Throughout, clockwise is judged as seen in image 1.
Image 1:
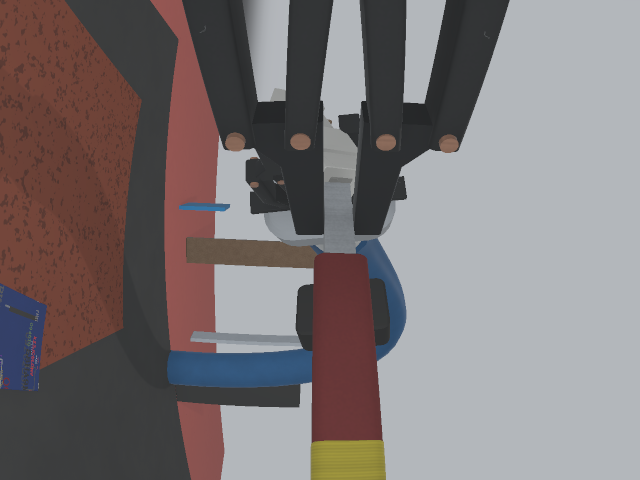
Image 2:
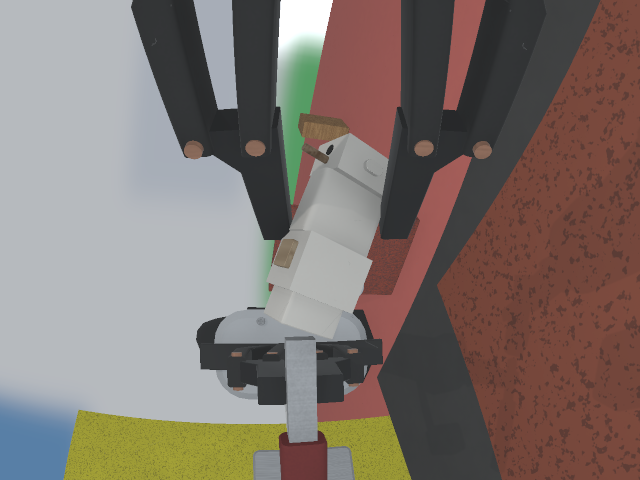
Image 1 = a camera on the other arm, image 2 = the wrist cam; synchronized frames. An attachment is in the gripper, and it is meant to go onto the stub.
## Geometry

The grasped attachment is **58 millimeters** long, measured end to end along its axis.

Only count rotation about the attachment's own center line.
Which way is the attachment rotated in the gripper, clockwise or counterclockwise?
Clockwise

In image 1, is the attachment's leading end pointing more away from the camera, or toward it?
Toward
